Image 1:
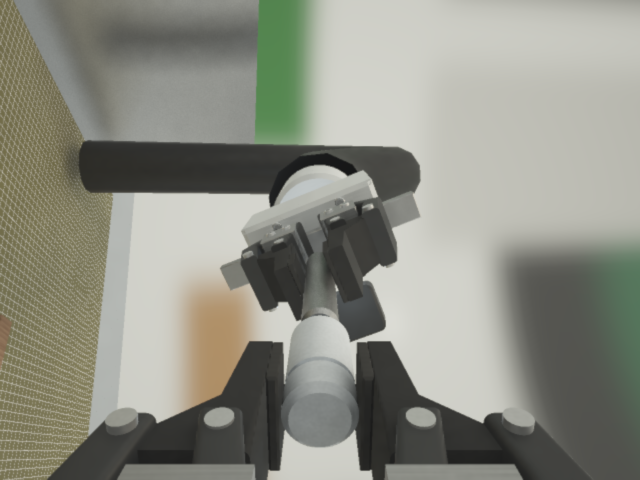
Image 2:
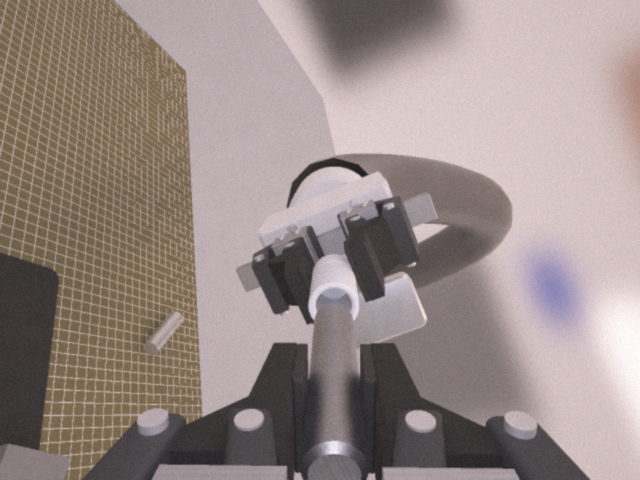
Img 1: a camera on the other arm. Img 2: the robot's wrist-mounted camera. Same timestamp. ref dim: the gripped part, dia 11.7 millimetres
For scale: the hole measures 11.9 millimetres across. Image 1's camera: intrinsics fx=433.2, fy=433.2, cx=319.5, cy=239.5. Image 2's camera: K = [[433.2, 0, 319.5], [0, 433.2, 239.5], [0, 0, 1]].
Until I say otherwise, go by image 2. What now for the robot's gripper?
It's lined up and straight, so push it straight in.
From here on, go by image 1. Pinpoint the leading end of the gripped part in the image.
[320, 327]
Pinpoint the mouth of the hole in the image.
[319, 341]
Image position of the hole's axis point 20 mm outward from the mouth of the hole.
[319, 311]
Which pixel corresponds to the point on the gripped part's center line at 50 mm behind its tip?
[320, 271]
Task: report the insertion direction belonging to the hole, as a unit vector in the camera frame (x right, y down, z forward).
[0.00, 0.26, -0.97]
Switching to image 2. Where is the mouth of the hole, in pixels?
[333, 306]
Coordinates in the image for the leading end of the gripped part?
[333, 319]
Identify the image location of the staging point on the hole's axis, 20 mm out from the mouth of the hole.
[333, 335]
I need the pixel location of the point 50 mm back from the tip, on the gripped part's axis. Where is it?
[334, 432]
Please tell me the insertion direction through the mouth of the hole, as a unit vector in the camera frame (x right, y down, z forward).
[0.03, -0.26, 0.97]
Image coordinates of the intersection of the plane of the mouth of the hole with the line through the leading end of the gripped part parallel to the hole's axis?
[333, 306]
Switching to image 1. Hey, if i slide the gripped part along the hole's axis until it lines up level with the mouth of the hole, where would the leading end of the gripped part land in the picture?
[320, 341]
